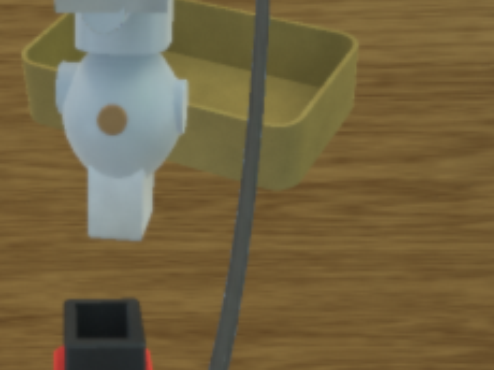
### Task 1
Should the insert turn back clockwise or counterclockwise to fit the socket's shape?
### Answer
counterclockwise
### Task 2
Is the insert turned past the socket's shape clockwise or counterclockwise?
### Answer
clockwise
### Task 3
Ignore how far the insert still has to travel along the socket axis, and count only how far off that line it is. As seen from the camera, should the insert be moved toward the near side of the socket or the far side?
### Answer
near
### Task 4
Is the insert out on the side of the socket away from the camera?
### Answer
Yes
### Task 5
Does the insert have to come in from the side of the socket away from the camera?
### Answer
Yes
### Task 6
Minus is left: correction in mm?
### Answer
-2.3 mm
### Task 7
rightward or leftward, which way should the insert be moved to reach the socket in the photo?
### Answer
leftward
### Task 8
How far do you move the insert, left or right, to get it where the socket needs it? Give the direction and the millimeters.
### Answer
2.3 mm left
